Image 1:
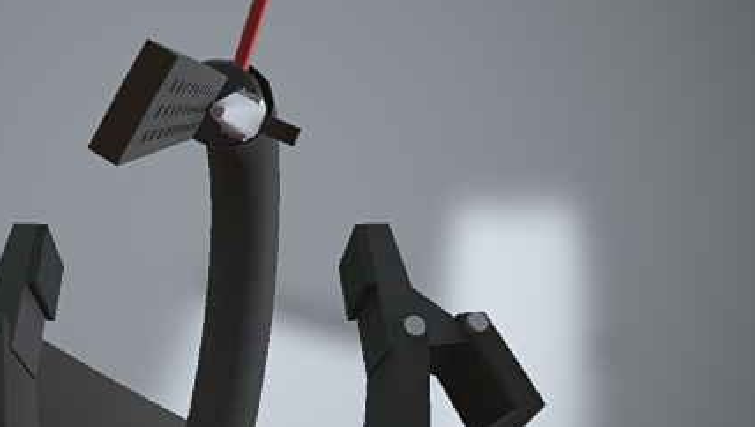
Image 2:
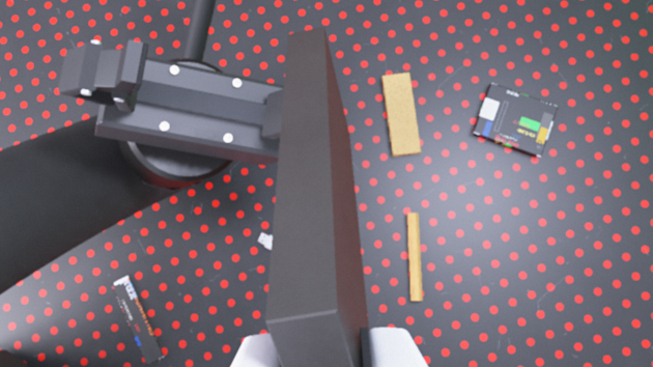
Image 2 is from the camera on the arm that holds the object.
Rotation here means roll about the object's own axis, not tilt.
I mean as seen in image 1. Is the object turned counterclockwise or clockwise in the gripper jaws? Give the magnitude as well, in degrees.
Clockwise, 8.5°

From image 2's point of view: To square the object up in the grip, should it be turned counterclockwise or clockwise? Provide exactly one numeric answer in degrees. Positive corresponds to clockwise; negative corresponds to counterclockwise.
8.5

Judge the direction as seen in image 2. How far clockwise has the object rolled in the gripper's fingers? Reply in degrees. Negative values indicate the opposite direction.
-8.5
